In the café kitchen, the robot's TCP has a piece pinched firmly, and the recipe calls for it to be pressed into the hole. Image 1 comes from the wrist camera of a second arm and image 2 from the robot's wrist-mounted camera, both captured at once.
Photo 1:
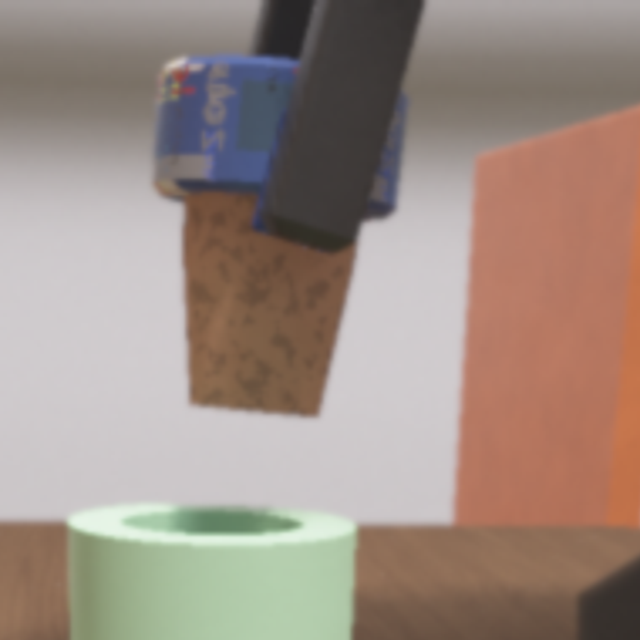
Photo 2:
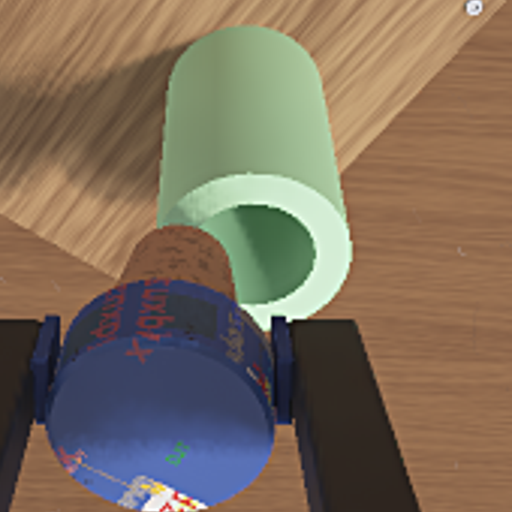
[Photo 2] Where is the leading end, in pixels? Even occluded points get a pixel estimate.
[180, 267]
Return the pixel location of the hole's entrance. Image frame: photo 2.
[252, 256]
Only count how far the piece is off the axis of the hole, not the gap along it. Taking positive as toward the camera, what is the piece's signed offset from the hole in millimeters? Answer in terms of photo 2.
+8 mm
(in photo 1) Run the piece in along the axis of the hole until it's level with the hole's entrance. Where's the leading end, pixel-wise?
[251, 509]
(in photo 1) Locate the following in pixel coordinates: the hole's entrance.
[212, 522]
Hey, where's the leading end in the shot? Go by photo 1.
[254, 411]
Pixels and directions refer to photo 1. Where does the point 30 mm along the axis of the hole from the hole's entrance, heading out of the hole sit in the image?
[216, 290]
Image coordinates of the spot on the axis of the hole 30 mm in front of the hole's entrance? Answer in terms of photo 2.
[257, 362]
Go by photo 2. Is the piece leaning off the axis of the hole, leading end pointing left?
no
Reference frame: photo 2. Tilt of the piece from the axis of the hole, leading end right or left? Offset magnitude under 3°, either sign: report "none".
none
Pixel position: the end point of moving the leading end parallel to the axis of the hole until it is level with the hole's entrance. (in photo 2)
[182, 223]
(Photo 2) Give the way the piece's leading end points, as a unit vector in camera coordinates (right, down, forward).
[0.06, -0.46, 0.89]
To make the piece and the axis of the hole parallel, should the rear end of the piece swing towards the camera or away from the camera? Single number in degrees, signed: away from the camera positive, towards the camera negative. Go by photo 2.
5
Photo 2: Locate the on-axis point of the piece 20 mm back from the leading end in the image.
[171, 335]
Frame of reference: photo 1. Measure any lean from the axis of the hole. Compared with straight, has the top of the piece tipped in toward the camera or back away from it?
It has tipped 3 degrees back away from the camera.
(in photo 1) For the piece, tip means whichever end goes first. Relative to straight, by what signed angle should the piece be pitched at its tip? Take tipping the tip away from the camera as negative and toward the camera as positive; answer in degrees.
-3°
